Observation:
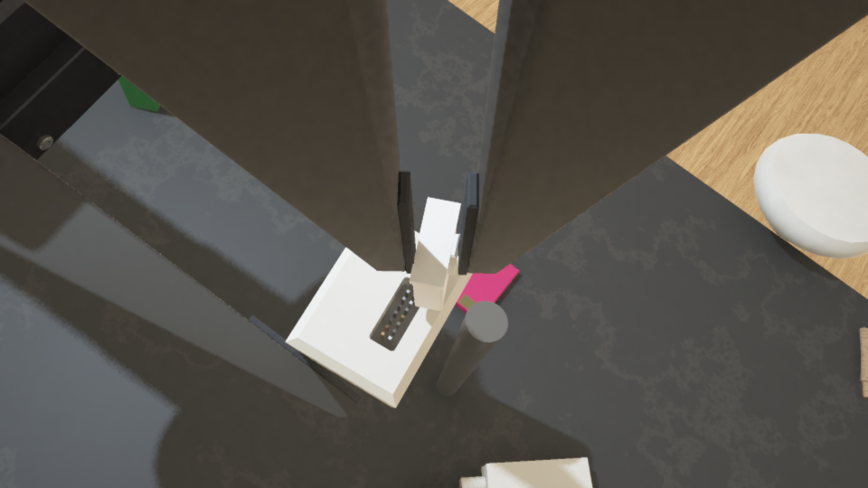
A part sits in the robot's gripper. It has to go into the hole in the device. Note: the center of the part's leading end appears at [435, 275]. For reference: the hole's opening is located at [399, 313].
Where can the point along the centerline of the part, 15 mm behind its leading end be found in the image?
[435, 255]
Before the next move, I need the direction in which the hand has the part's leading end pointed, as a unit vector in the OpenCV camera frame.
[0.00, 0.33, 0.94]
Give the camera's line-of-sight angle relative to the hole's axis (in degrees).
8
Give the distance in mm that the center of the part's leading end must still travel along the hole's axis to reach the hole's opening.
Hard to tell from nearly end-on: probably 0 to 14 mm. A side view would settle it.
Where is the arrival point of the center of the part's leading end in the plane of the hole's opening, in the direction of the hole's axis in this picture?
[433, 277]
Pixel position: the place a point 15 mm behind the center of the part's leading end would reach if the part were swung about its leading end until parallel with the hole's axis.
[441, 261]
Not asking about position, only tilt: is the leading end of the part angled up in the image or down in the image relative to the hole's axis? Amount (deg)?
5° down
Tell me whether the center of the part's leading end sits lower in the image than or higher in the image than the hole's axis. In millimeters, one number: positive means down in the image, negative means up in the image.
-9
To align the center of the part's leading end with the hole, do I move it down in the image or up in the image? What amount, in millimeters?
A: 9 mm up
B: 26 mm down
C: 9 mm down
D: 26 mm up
C
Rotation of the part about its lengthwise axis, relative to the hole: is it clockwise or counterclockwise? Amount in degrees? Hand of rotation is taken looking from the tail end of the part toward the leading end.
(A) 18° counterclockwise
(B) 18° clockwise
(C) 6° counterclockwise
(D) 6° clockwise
A
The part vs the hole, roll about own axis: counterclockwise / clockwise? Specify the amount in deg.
18° counterclockwise
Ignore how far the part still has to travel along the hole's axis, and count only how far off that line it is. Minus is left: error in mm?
8 mm
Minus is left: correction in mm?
-8 mm
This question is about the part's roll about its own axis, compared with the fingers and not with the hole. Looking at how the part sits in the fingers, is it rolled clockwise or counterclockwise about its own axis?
Clockwise
